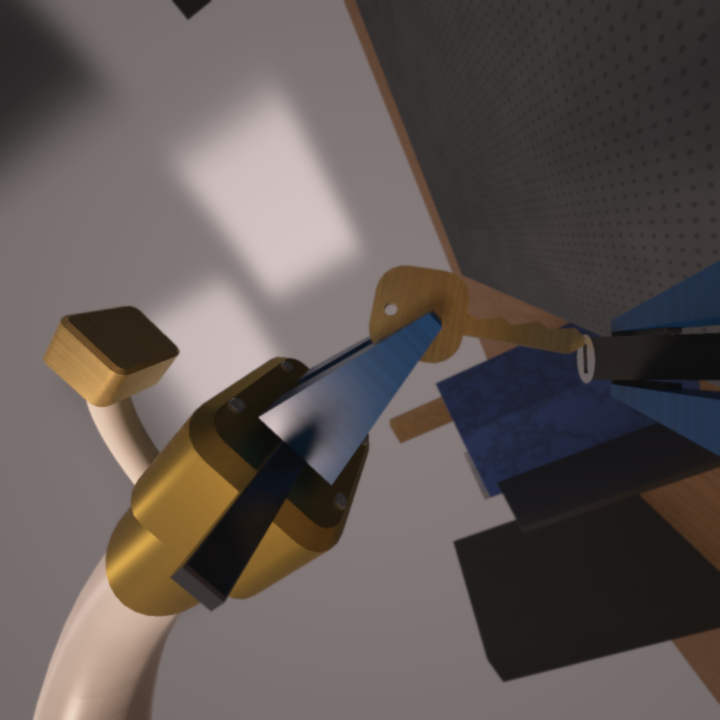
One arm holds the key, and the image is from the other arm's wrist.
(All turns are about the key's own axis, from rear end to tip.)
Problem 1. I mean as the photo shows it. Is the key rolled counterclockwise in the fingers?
yes
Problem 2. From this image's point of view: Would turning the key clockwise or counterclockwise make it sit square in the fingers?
clockwise
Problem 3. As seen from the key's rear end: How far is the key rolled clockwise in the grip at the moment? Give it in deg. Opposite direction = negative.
-23.1
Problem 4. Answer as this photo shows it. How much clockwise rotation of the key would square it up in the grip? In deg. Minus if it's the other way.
23.1
